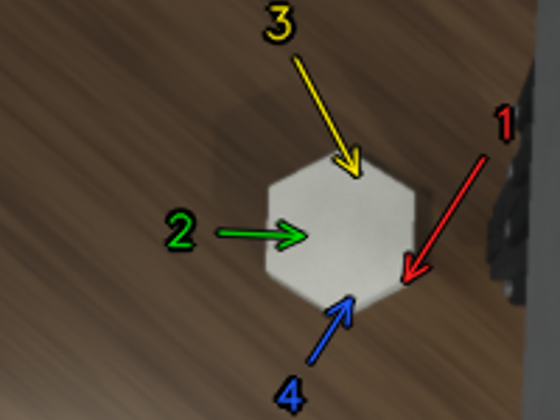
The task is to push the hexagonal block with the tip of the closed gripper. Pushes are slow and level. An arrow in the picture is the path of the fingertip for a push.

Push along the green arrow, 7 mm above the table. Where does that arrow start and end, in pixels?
From (219, 232) to (302, 236)

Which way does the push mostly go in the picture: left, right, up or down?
right

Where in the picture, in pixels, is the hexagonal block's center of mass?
(341, 236)

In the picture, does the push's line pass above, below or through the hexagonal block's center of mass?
Through it

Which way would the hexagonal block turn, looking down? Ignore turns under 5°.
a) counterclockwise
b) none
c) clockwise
b
